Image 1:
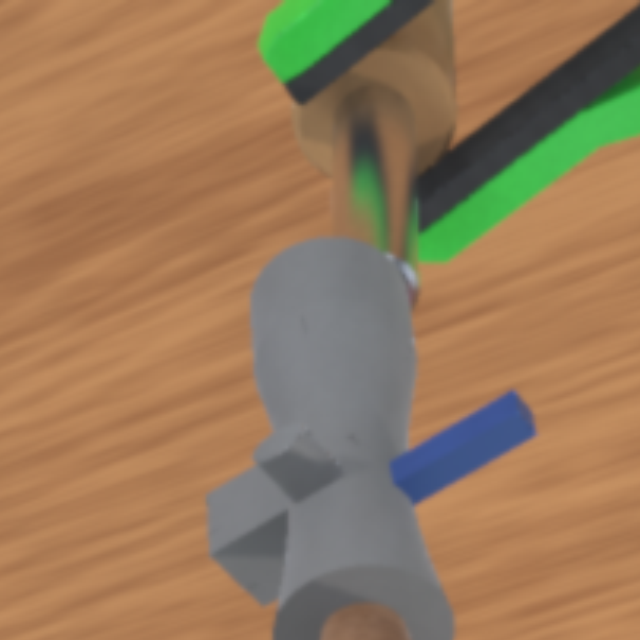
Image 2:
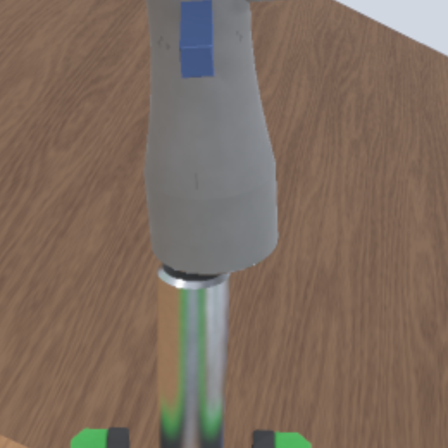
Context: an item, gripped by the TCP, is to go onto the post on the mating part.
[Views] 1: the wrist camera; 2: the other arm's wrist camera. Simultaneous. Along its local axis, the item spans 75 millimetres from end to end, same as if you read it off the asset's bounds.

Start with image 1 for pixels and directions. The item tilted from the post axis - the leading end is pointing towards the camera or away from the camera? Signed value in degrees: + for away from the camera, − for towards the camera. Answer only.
-3
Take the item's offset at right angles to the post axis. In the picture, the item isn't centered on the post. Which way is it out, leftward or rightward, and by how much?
Leftward, 3.5 mm
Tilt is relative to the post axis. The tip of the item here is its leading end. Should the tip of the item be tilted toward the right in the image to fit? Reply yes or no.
yes
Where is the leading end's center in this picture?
(328, 302)
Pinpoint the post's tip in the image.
(374, 295)
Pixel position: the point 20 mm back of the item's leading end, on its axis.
(347, 474)
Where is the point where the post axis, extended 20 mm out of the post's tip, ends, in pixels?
(373, 455)
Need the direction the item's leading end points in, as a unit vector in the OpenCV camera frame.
[-0.08, -0.76, 0.64]
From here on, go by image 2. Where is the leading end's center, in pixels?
(214, 243)
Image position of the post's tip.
(193, 266)
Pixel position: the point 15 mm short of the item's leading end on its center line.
(204, 97)
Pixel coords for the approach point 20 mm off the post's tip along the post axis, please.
(197, 62)
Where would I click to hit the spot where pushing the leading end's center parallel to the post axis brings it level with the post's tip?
(214, 251)
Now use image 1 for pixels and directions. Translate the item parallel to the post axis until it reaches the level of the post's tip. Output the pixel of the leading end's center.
(329, 295)
